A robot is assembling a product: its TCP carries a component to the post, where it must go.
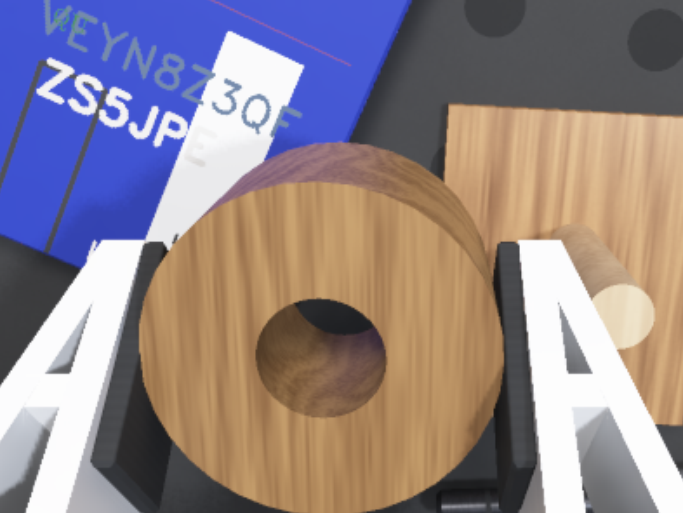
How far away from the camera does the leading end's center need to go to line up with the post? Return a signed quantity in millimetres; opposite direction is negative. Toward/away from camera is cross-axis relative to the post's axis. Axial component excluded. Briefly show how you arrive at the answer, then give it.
Leading end at [343, 286], post at [620, 317]
Gap along the axis ≈ 6.8 mm
Pushed straight on, it lands at [347, 269]
Its miss has a component of 110.6 px nearer to the camera
Scale that way ≈ 7.1 px/mm
Offset = 110.6 / 7.1 = 15.6 mm
So: 15.6

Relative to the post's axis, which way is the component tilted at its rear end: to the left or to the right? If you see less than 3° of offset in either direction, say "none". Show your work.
Leading end at [343, 286]
10 mm back along its center line: [333, 319]
If it were straight, that would be at [335, 316]
The difference has a component of 2.6 px to the left
At about 8.9 px/mm, that's 2.6 / 8.9 = 0.3 mm
Its rear end leans asin(0.3 / 10) = 2° that way, so its leading end points to the right
So: none

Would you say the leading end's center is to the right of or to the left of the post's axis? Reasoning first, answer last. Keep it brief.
Leading end at [343, 286], post at [620, 317]
Gap along the axis ≈ 6.8 mm
Pushed straight on, it lands at [347, 269]
Its miss has a component of 252.8 px to the left
Scale that way ≈ 7.52 px/mm
Offset = 252.8 / 7.52 = 33.6 mm
So: left

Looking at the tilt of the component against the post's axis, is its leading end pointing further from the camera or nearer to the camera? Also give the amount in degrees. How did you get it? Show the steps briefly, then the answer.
If it were straight, the component would be seen about 20° from end-on
It's seen about 22° from end-on
Its rear end leans 22 - 20 = 2° further from the camera, so its leading end points nearer to the camera
So: 2° nearer
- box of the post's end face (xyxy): [585, 284, 654, 349]
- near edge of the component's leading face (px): [300, 146]
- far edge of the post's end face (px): [626, 348]
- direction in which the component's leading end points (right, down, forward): [0.01, -0.28, 0.96]
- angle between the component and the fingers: 38°
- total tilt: 2°
